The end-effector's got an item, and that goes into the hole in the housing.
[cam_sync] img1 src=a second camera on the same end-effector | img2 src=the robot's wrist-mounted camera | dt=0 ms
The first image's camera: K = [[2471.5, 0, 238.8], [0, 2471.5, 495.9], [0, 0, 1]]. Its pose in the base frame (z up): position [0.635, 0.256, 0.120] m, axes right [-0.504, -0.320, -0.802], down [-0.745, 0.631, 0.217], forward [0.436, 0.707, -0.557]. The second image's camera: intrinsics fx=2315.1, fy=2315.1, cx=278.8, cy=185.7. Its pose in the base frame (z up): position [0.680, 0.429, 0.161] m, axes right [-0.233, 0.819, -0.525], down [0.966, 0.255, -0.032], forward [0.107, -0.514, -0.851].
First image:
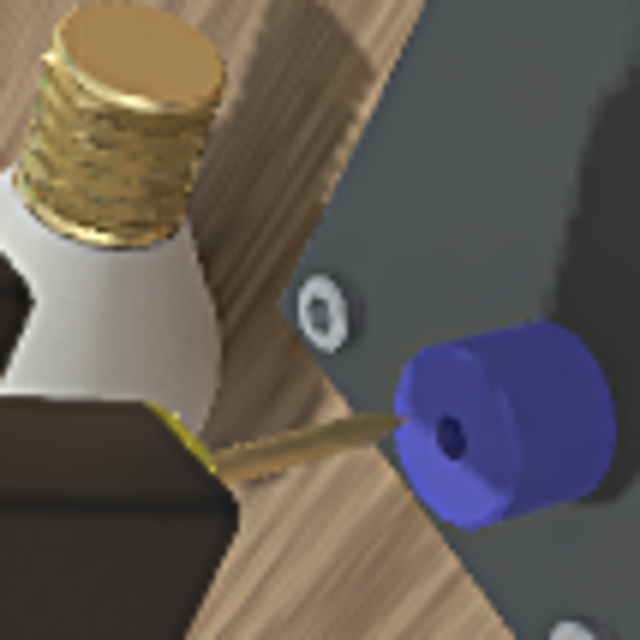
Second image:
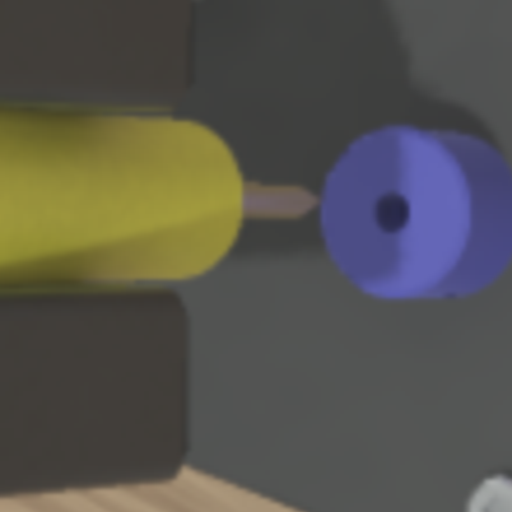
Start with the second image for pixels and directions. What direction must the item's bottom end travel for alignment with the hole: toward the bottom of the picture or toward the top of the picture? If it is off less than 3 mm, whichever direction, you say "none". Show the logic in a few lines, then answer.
Tip at [317, 201], hole at [391, 212]
Gap along the axis ≈ 4.7 mm
Pushed straight in, it lands at [353, 203]
Its miss has a component of 7.1 px toward the top of the picture
Scale that way ≈ 14.84 px/mm
Offset = 7.1 / 14.84 = 0.5 mm
So: none
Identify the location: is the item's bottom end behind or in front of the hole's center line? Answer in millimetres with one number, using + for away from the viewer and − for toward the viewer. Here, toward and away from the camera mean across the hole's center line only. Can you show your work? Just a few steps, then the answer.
The second image: tip at [317, 201], hole at [391, 212]
The first image: tip at [408, 418], hole at [450, 438]
Let g be the gap along the axis, d the offset away from the second image's camera, and s the offset downward in the second image
s ≈ -0.5 mm
In the second image it looks 4.9 mm out along the axis: 0.48 g + 0.88 d = 4.9
In the first image it looks 2.1 mm out along the axis: 0.78 g - 0.45 d + 0.44 s = 2.1
Solving: g = 4.7 mm, d = 3.0 mm
So: 3.0
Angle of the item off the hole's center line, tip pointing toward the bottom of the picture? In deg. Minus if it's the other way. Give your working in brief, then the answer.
Tip at [317, 201]
30 mm back along its center line: [50, 197]
If it were straight, that would be at [39, 187]
The difference has a component of 10.2 px toward the bottom of the picture
At about 18.22 px/mm, that's 10.2 / 18.22 = 0.6 mm
Its tail end leans asin(0.6 / 30) = 1° that way, so its tip points toward the top of the picture
So: -1
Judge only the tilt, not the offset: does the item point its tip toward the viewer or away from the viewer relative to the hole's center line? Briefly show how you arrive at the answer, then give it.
If it were straight, the item would be seen about 31° from end-on
It's seen about 29° from end-on
Its tail end leans 31 - 29 = 2° toward the viewer, so its tip points away from the viewer
So: Away
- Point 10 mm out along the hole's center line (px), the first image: [321, 473]
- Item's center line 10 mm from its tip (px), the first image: [269, 455]
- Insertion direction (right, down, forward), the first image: [0.80, -0.22, 0.56]
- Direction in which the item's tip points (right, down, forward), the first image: [0.82, -0.23, 0.53]
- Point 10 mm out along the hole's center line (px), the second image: [315, 208]
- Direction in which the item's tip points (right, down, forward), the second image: [0.50, 0.01, 0.86]
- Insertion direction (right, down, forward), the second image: [0.52, 0.03, 0.85]
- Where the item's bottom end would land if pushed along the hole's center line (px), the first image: [468, 402]
